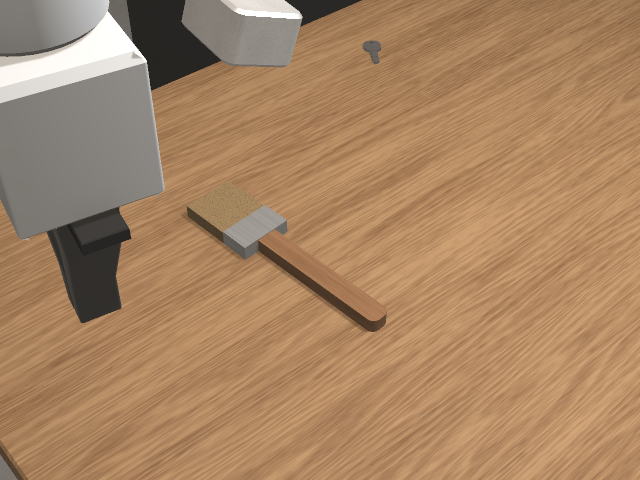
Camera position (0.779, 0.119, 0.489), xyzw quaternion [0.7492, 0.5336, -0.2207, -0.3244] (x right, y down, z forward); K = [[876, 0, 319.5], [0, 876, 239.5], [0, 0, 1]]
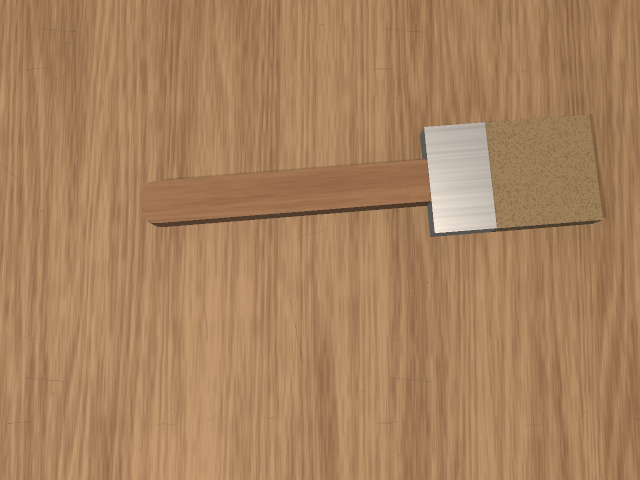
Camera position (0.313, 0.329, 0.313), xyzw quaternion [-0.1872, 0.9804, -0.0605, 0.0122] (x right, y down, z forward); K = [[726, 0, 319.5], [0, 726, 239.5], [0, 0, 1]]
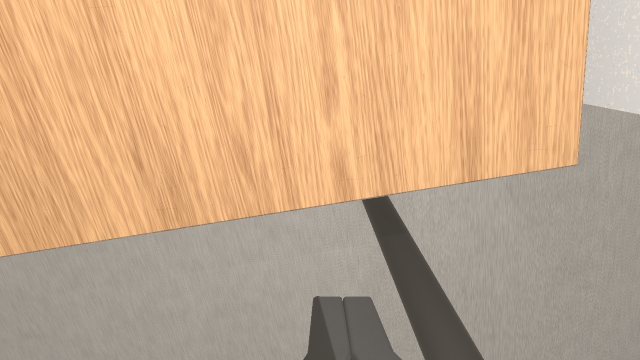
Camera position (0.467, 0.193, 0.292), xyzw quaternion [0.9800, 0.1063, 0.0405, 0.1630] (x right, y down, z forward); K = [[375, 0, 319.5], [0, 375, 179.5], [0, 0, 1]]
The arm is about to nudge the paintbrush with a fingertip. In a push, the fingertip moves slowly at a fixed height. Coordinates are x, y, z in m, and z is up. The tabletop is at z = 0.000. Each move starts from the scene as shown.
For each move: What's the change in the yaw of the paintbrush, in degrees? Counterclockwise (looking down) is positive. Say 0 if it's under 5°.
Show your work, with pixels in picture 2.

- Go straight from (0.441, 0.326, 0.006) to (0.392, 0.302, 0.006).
Center of mass: (415, 183)
Path: (45, 213) to (171, 203)
The line of the push goes through the center of mass.
That leaves almost no lever to turn it.
Answer: 0

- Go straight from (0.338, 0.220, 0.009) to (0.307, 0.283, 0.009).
Center of mass: (415, 183)
Path: (358, 73) to (372, 232)
Looking along the push, its line passes 0.020 m right of the center of mass.
Pushing on the right turns it counterclockwise.
Answer: 27

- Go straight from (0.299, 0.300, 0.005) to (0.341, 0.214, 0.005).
Center of mass: (415, 183)
Path: (376, 280) to (356, 64)
Looking along the push, its line passes 0.020 m left of the center of mass.
Pushing on the left turns it clockwise.
Answer: -47

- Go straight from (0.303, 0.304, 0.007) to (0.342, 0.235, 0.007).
Center of mass: (415, 183)
Path: (362, 282) to (338, 103)
Looking along the push, its line passes 0.028 m left of the center of mass.
Pushing on the left turns it clockwise.
Answer: -36

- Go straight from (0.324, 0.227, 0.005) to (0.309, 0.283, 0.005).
Center of mass: (415, 183)
Path: (382, 103) to (367, 233)
Looking along the push, its line passes 0.018 m right of the center of mass.
Pushing on the right turns it counterclockwise.
Answer: 25

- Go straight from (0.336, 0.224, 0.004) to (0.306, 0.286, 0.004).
Center of mass: (415, 183)
Path: (358, 87) to (372, 243)
Looking along the push, its line passes 0.020 m right of the center of mass.
Pushing on the right turns it counterclockwise.
Answer: 30
